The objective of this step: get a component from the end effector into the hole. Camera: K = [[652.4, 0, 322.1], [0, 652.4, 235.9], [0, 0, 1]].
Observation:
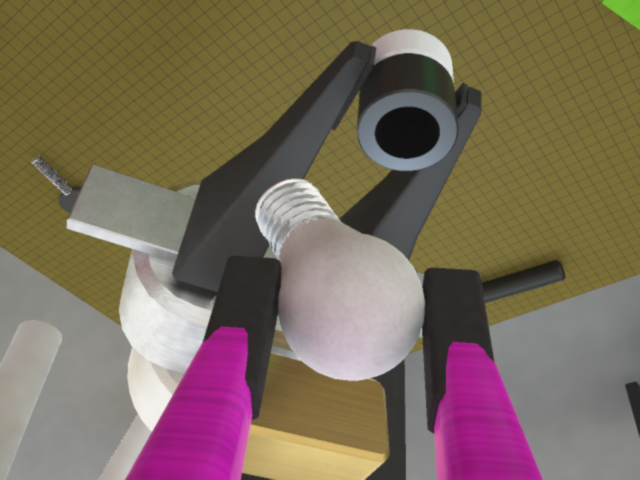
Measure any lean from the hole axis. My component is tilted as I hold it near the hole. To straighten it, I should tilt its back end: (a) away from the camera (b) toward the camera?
a

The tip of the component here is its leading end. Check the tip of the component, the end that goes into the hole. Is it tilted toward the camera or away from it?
Away from it

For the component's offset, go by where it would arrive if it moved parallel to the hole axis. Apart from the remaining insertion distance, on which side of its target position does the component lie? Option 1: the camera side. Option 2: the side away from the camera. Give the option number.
1

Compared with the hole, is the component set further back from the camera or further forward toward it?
Further forward

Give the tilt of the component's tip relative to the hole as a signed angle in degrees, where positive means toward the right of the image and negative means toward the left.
-28°

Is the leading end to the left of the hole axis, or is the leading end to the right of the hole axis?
left
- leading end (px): [286, 206]
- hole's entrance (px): [407, 133]
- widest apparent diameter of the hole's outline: 65 px
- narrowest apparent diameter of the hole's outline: 52 px
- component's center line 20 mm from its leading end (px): [336, 282]
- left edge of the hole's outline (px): [374, 131]
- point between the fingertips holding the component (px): [351, 280]
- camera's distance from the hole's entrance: 13.0 cm
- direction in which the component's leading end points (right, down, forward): [-0.40, -0.60, 0.69]
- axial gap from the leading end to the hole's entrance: 24.0 mm
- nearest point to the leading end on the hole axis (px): [408, 220]
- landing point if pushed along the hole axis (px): [301, 121]
